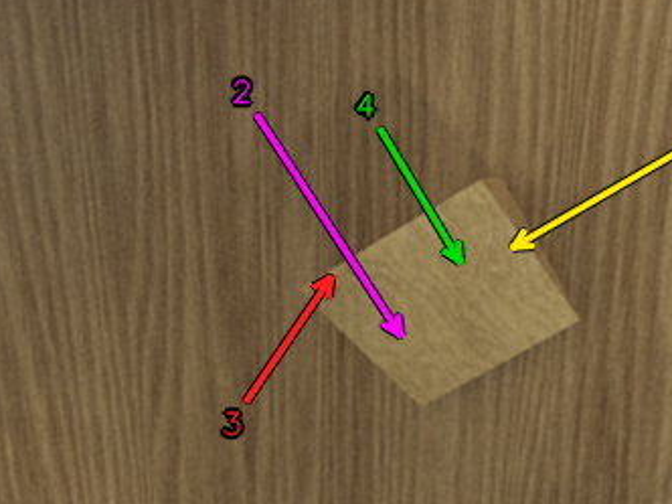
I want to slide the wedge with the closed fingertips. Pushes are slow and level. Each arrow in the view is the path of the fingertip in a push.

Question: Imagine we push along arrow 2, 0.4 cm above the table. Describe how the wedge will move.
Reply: It slides, and turns counterclockwise by about 45° (seen from above).
